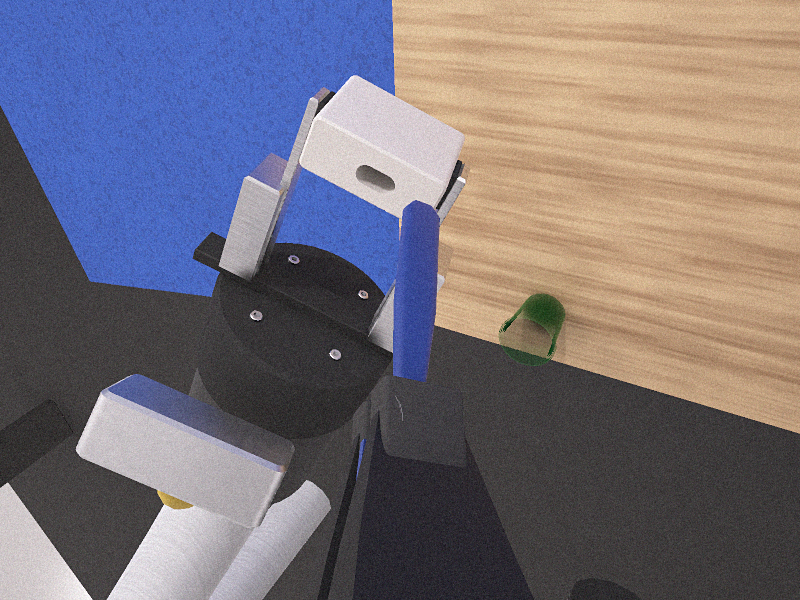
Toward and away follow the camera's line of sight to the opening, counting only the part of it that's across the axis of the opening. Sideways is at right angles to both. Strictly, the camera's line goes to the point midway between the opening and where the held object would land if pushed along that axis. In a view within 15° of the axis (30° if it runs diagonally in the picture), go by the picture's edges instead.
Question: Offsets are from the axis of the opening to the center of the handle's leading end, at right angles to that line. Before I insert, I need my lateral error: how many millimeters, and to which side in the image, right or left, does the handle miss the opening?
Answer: 16.0 mm, right

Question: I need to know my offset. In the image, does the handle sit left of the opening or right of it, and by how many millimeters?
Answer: Right of it, 16.0 mm

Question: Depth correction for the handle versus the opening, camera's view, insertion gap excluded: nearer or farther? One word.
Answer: farther

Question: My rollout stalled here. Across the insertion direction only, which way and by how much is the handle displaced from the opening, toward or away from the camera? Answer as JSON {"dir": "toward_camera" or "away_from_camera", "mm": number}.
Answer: {"dir": "toward_camera", "mm": 7.4}

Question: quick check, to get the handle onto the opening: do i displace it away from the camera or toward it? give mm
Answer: away from the camera, 7.4 mm

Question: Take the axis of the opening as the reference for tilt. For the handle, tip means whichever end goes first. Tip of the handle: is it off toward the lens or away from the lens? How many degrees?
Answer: Toward the lens, 5°

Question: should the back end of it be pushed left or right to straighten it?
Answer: left

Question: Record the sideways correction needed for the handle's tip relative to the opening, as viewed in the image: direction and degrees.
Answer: Right, 13°
